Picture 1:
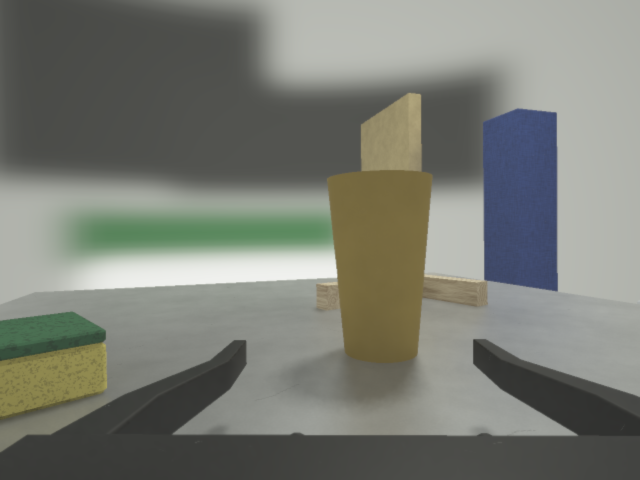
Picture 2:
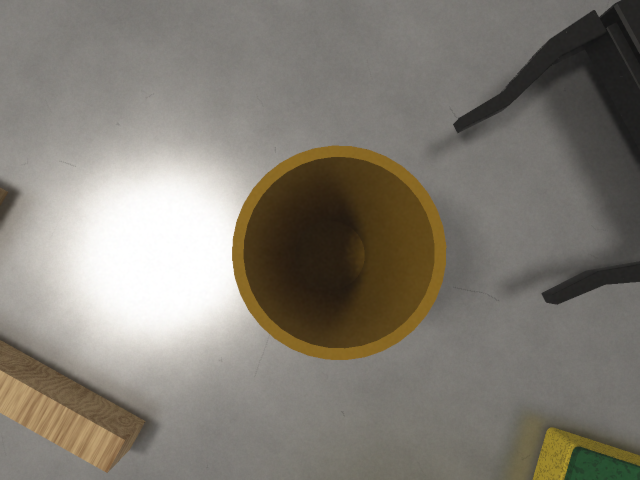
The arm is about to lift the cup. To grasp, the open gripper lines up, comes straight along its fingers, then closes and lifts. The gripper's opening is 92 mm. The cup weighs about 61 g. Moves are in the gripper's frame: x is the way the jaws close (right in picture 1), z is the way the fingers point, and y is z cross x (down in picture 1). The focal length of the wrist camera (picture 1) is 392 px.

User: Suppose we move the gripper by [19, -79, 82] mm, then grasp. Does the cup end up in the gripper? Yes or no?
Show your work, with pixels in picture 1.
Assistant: Open fingertips: [303, 184] and [454, 181]
Their height above the table: 105 mm
Way in: clear.
The fingers overlap it by 28 mm from their tips.
Width at the pads: 62 mm
Once gripped, the pads press on it about 10° from head-on.
Weight: about 61 g
Center of mass: [379, 266]
The pads can hold that.
Answer: Yes

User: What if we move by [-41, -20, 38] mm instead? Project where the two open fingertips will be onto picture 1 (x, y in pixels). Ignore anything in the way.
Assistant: [182, 292] and [363, 290]

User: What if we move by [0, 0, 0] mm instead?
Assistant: [245, 352] and [472, 351]

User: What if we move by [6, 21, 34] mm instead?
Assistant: [275, 373] and [461, 373]
